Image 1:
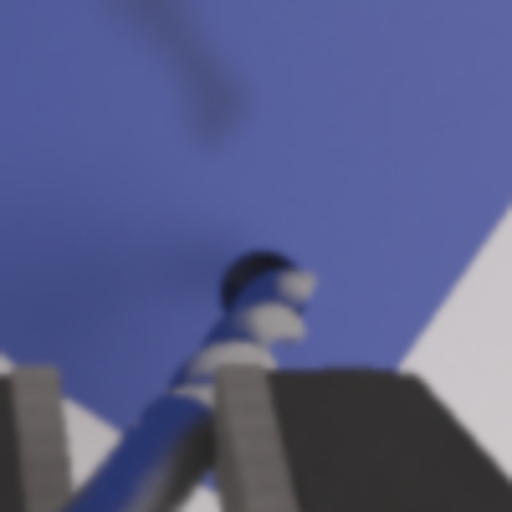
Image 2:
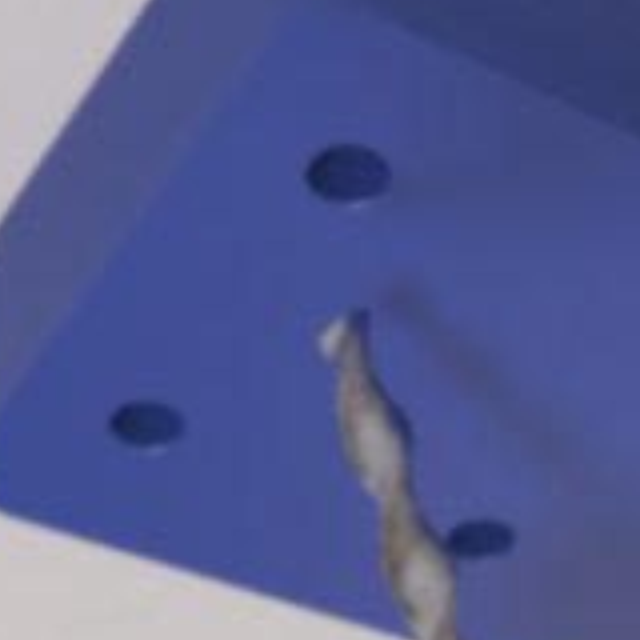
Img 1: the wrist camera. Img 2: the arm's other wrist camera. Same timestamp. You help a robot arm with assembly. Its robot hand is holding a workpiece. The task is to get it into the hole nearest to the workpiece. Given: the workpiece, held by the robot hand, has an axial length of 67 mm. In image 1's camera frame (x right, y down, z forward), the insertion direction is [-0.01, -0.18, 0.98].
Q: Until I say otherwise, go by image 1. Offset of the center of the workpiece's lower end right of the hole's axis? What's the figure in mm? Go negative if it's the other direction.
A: 0.8
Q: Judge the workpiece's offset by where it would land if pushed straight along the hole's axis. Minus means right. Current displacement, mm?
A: -0.8 mm
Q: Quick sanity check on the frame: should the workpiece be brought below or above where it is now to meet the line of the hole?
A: Below
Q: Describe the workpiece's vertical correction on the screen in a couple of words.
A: Move it down
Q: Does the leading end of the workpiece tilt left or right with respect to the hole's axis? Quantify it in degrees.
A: right, 11°
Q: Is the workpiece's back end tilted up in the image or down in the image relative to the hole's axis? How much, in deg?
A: 0°
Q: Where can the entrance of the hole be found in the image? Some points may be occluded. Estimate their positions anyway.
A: (262, 292)
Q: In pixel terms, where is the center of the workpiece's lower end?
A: (285, 297)
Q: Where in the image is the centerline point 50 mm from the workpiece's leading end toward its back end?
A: (129, 502)
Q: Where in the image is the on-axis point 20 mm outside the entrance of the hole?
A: (280, 355)
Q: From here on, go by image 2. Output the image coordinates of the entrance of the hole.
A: (348, 176)
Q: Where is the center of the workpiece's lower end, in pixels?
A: (344, 329)
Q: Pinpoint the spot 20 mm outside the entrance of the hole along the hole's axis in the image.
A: (360, 409)
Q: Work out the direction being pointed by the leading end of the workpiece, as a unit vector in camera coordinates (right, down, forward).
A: [-0.29, -0.81, 0.50]
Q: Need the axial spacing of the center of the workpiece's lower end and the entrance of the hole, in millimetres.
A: 11.7 mm
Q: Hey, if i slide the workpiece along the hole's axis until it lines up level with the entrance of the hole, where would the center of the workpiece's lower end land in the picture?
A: (338, 197)
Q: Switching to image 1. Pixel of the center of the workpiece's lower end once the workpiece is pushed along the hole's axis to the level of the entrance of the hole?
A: (274, 263)
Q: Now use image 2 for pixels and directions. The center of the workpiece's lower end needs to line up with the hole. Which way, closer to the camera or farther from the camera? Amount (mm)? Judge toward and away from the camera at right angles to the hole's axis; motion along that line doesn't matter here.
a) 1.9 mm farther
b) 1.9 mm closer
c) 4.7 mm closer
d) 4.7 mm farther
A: b
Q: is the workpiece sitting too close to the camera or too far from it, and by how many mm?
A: too far from the camera, 1.9 mm
